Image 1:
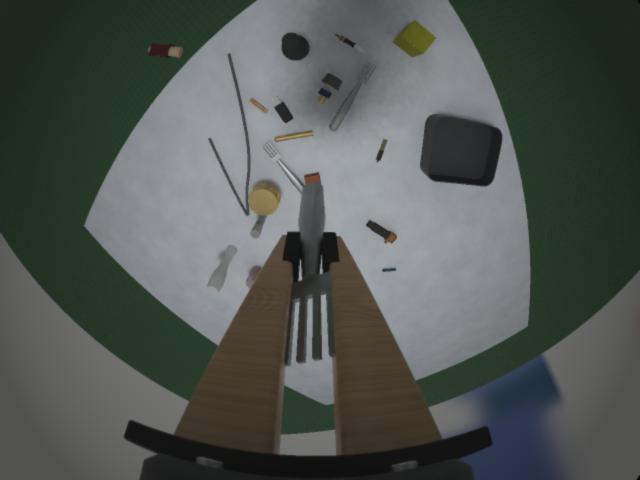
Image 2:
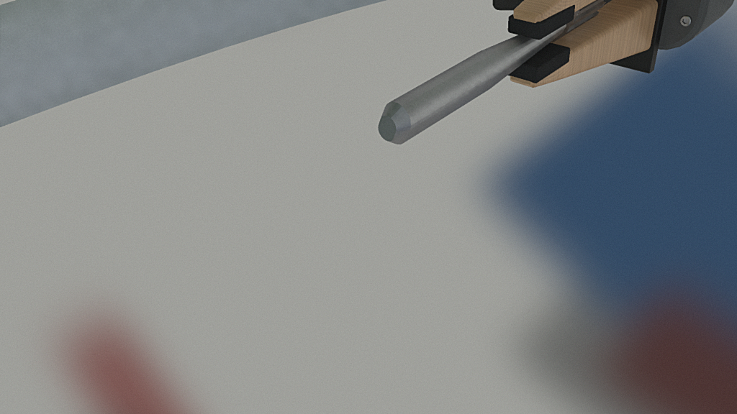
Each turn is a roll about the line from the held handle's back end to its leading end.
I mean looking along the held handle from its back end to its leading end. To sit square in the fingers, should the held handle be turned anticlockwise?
no
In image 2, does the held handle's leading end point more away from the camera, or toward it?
toward
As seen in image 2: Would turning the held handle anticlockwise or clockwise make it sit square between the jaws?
anticlockwise
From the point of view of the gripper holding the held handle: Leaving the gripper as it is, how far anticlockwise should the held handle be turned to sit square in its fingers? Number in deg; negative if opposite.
-24
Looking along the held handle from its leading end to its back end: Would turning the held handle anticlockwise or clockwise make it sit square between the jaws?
anticlockwise
